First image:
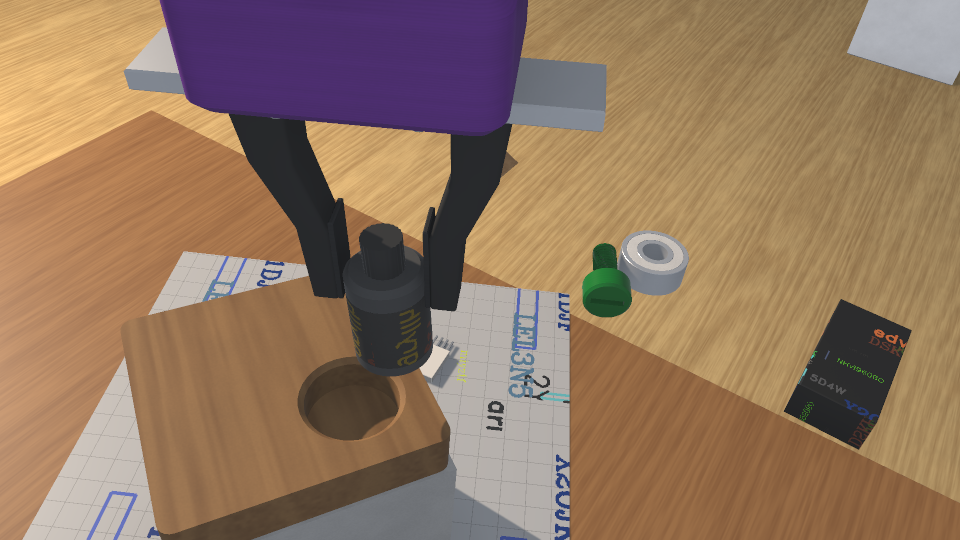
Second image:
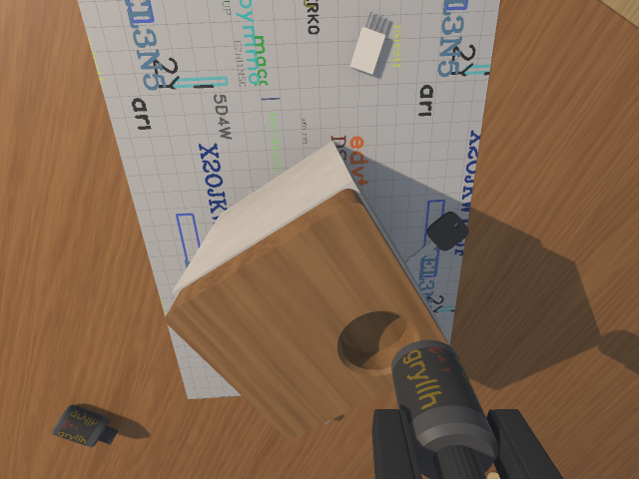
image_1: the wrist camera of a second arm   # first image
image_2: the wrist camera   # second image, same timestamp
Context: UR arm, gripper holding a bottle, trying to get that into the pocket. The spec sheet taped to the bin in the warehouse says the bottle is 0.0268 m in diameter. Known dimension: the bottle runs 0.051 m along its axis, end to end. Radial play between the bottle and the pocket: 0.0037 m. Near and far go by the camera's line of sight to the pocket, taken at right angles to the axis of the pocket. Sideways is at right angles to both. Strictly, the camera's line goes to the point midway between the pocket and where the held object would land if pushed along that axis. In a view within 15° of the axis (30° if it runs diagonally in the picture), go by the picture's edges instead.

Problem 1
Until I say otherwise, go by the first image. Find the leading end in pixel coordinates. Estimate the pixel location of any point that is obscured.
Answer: (394, 350)
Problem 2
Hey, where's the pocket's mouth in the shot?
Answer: (352, 397)
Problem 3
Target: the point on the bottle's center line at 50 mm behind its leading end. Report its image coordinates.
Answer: (381, 240)
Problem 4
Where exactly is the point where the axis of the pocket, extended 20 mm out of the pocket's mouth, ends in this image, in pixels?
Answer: (349, 360)
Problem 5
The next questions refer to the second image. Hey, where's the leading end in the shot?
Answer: (423, 362)
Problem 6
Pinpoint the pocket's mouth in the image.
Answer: (378, 345)
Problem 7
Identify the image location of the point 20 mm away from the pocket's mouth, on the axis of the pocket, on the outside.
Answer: (388, 378)
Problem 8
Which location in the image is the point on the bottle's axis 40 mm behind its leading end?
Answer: (455, 461)
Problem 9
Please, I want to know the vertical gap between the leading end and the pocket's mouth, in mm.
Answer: 19.5 mm
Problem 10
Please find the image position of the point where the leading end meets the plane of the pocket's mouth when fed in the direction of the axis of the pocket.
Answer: (410, 331)
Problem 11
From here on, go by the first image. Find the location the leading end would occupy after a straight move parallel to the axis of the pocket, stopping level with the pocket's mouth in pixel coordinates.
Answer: (394, 386)
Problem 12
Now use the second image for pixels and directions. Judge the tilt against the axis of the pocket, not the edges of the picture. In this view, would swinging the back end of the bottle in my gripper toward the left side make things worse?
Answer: Yes
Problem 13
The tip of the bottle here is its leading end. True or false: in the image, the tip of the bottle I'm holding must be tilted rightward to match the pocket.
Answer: False
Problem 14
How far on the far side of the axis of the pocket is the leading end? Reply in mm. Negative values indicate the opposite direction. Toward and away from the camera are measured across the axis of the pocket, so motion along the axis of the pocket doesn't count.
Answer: -2.2
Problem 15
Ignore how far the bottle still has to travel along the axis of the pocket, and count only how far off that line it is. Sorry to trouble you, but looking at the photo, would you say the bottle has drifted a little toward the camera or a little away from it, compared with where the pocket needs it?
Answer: toward
